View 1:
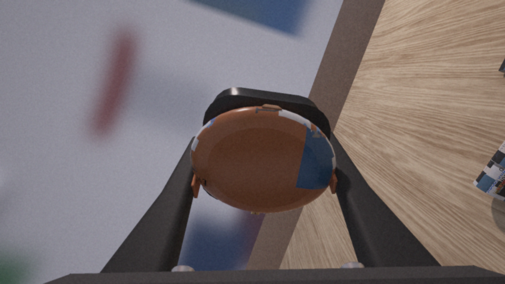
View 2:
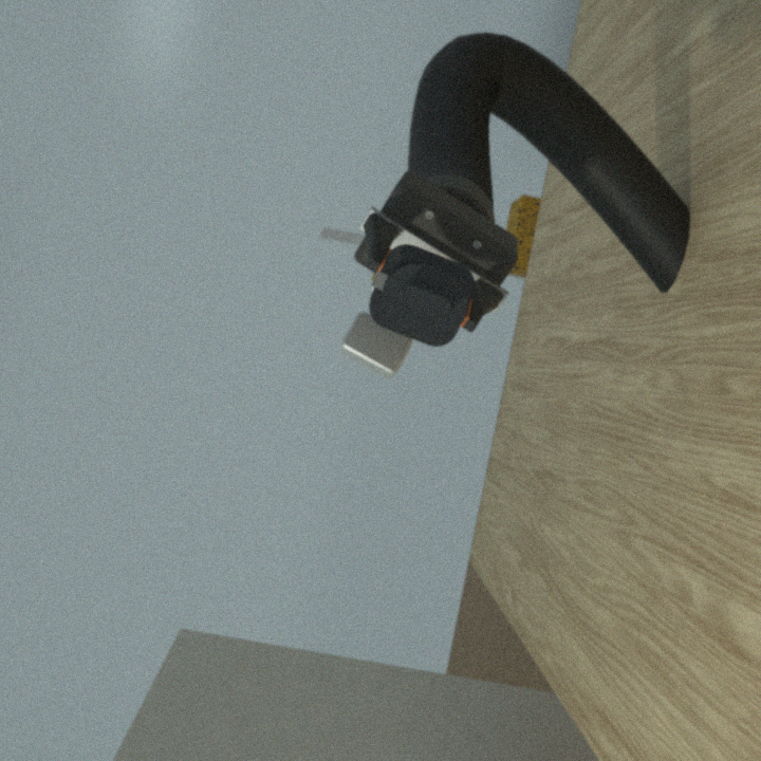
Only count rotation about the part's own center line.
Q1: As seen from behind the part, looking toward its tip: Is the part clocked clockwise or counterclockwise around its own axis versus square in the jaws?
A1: clockwise
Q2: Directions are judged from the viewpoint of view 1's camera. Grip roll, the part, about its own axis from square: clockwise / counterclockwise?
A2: clockwise
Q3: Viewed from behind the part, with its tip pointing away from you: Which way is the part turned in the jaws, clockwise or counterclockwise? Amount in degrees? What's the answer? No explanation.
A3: 10° clockwise
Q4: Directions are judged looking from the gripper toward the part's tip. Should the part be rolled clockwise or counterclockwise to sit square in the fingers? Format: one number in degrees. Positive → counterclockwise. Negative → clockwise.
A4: 10
